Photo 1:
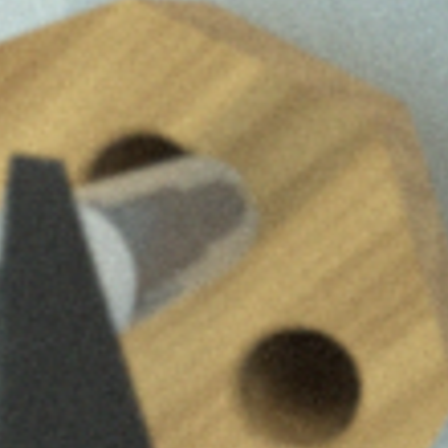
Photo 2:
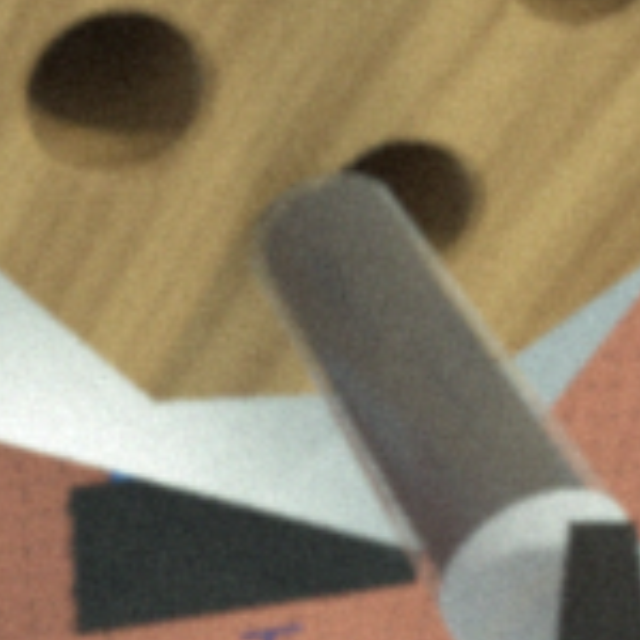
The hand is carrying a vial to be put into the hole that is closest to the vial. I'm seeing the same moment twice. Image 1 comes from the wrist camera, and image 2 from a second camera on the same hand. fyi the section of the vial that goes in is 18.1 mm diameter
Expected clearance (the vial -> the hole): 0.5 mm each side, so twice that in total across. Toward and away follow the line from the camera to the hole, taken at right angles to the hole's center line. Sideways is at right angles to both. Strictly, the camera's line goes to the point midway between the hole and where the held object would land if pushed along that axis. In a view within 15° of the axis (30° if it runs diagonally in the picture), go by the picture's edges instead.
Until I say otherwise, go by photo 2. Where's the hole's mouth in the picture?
(399, 216)

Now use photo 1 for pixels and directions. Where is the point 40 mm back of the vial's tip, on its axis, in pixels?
(109, 256)

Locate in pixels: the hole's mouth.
(142, 195)

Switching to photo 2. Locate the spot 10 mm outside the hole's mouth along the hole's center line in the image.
(427, 260)

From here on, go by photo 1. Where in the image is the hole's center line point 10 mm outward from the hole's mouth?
(123, 204)

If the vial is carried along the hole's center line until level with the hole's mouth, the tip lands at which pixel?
(202, 214)

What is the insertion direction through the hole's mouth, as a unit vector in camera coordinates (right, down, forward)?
[0.36, -0.09, 0.93]

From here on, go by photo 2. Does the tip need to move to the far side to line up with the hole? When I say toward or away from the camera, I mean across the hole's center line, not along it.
yes

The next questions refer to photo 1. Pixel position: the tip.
(200, 216)

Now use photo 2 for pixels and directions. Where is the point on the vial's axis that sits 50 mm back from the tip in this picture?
(501, 516)

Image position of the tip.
(323, 237)

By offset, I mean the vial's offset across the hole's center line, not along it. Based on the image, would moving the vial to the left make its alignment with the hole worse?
Yes

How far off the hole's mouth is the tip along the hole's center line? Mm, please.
2 mm

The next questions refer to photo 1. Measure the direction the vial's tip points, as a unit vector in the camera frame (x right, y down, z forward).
[0.40, -0.08, 0.91]

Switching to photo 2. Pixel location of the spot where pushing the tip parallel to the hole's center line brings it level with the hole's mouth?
(319, 230)

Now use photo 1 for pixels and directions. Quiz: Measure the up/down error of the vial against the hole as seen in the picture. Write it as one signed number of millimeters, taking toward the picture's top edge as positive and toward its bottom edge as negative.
-7 mm

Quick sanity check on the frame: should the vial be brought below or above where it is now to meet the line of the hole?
Above

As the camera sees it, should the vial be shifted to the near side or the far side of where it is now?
the far side

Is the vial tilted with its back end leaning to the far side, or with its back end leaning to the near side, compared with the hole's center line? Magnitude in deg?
far side, 2°
